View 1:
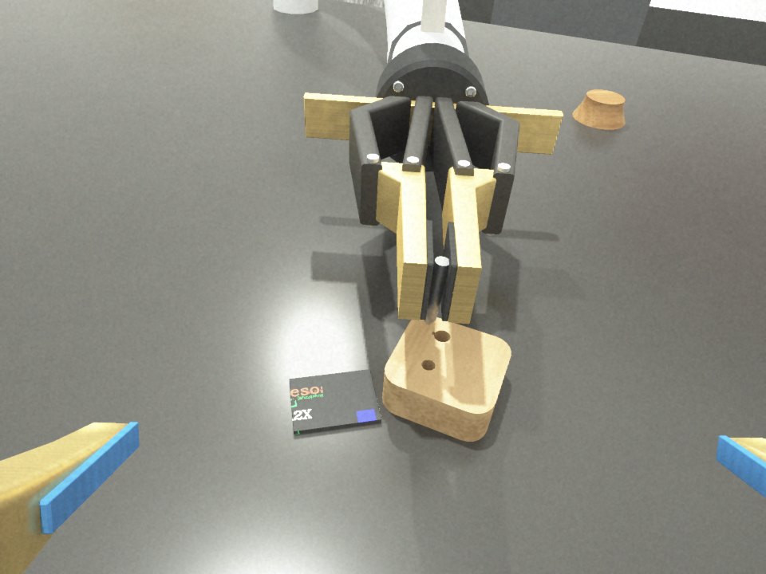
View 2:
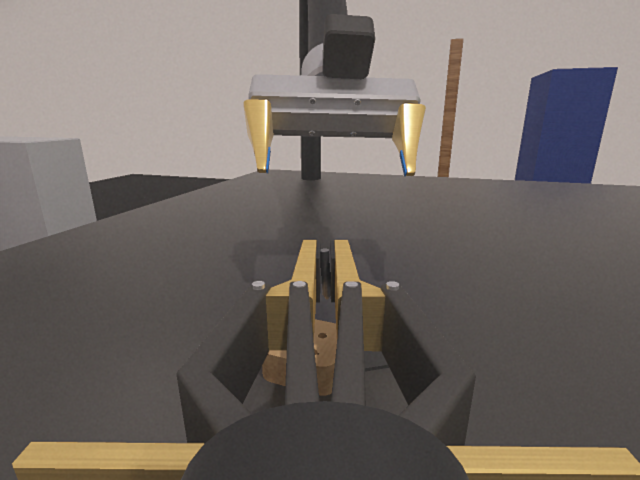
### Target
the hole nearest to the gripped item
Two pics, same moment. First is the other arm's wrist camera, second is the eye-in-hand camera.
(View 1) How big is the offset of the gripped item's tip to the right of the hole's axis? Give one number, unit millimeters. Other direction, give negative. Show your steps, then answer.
Lower end at (428, 323), hole at (428, 364)
Gap along the axis ≈ 22.1 mm
Pushed straight in, it lands at (421, 365)
Its miss has a component of 6.5 px to the left
Scale that way ≈ 2.73 px/mm
Offset = 6.5 / 2.73 = 2.4 mm
Final answer: -2.4
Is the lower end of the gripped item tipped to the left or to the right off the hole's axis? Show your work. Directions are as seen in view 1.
Lower end at (428, 323)
20 mm back along its center line: (438, 278)
If it were straight, that would be at (435, 278)
The difference has a component of 3.5 px to the right
At about 3.18 px/mm, that's 3.5 / 3.18 = 1.1 mm
Its upper end leans asin(1.1 / 20) = 3° that way, so its lower end points to the left
Final answer: Left
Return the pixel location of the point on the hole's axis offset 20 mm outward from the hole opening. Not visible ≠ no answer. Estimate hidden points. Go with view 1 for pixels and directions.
(434, 326)
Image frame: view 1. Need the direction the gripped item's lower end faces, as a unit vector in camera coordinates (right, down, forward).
[-0.11, 0.75, 0.66]
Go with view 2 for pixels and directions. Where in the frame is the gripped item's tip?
(327, 298)
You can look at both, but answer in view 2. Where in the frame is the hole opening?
(322, 335)
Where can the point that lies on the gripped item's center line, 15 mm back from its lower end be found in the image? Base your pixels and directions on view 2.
(325, 272)
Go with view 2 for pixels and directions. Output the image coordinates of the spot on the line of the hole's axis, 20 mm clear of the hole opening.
(322, 302)
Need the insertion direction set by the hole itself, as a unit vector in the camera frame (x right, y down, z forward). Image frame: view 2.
[0.00, 0.95, 0.32]
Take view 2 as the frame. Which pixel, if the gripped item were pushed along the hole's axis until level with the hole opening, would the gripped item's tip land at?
(327, 334)
